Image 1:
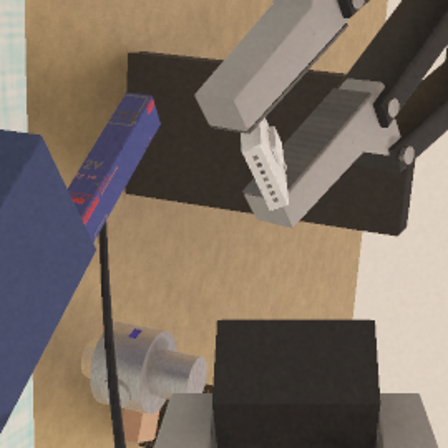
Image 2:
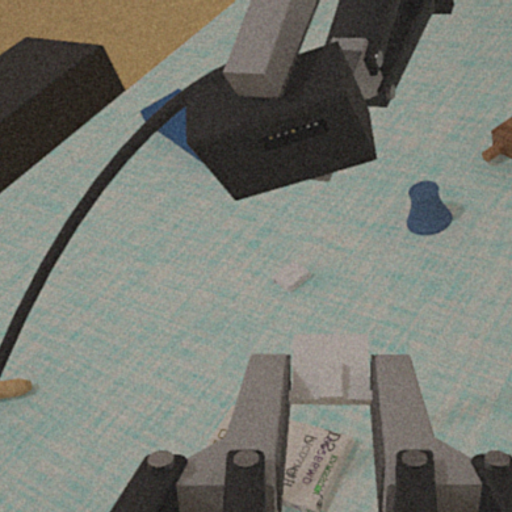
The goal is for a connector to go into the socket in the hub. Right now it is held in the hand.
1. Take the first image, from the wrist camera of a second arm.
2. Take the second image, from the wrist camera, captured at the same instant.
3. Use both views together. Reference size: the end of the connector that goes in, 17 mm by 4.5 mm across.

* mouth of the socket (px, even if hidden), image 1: (327, 369)
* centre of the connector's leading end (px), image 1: (265, 179)
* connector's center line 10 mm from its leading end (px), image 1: (263, 152)
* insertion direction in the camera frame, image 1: [0.00, 0.81, -0.59]
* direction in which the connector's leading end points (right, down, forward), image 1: [0.07, 0.72, -0.69]
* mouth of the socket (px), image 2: (293, 135)
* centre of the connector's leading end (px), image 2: (330, 336)
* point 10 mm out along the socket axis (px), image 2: (296, 168)
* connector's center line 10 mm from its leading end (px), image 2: (330, 378)
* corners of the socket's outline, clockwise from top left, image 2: (256, 139), (323, 118), (331, 131), (265, 152)
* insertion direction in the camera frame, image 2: [-0.12, -0.89, 0.44]
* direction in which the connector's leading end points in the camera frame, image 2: [-0.01, -0.94, 0.35]
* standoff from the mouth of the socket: 50.1 mm
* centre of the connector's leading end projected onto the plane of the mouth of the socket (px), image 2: (311, 163)
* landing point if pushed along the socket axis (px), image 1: (261, 369)
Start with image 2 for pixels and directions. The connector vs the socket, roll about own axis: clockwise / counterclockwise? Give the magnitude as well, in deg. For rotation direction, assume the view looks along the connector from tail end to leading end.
20° clockwise
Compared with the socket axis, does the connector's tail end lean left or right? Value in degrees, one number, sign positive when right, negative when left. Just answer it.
-6
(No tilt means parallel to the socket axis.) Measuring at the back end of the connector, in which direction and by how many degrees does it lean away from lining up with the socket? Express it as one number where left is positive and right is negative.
+6°
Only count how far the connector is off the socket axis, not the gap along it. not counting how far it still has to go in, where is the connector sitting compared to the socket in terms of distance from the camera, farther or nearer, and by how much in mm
farther, 11.6 mm
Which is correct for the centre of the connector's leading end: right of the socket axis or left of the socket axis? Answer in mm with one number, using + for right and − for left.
3.8
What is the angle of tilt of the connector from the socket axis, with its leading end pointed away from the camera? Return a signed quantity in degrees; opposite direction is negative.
-6
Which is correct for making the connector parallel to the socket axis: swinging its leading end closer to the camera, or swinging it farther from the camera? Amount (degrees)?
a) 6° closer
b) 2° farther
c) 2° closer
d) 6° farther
d
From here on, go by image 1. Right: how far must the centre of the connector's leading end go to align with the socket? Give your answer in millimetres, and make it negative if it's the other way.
12.2
